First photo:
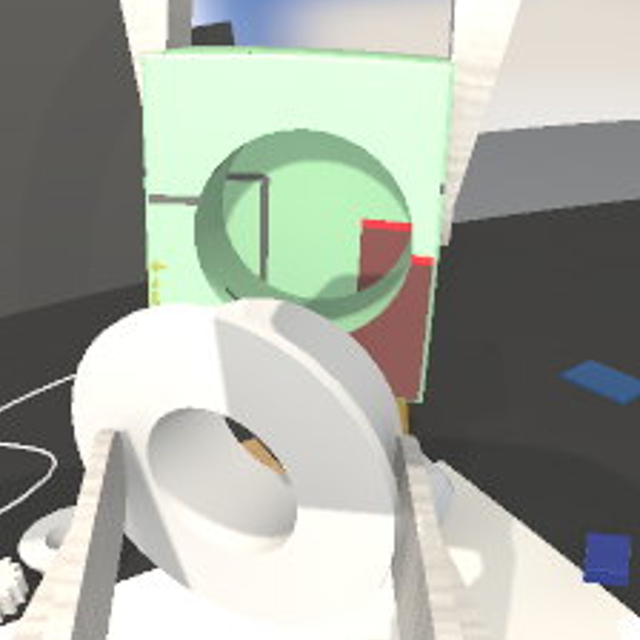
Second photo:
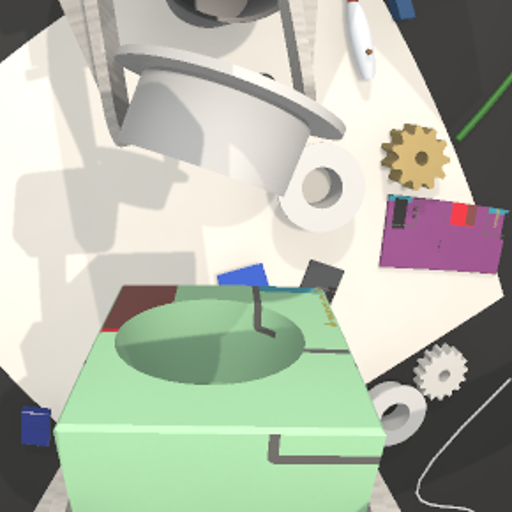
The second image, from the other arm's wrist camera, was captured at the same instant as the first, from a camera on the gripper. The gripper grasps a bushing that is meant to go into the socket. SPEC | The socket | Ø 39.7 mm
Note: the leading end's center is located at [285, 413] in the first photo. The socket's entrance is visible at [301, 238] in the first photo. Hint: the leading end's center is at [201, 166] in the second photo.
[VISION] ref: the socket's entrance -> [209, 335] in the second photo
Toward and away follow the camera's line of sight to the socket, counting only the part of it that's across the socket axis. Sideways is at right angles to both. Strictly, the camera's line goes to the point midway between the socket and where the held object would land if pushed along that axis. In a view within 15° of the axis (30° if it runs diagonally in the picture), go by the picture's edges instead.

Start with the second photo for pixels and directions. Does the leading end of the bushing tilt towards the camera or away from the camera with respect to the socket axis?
towards
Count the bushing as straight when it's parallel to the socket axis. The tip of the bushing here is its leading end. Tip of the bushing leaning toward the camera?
Yes
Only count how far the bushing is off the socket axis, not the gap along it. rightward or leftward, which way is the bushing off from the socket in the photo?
leftward
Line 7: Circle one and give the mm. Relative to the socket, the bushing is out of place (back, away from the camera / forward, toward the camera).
Back, away from the camera, 19 mm
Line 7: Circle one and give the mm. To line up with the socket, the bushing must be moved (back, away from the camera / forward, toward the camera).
Forward, toward the camera, 19 mm
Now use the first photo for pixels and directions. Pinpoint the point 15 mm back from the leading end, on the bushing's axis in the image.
[234, 467]
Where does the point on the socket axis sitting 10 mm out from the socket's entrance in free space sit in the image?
[293, 253]
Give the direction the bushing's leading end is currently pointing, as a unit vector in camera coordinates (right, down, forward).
[0.48, -0.57, 0.66]
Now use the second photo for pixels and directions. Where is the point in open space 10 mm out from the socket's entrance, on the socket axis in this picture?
[210, 290]
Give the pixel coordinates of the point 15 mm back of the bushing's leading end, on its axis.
[225, 104]
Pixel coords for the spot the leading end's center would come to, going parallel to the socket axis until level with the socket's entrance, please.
[200, 301]
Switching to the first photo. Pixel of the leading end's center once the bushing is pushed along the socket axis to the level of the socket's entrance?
[312, 335]
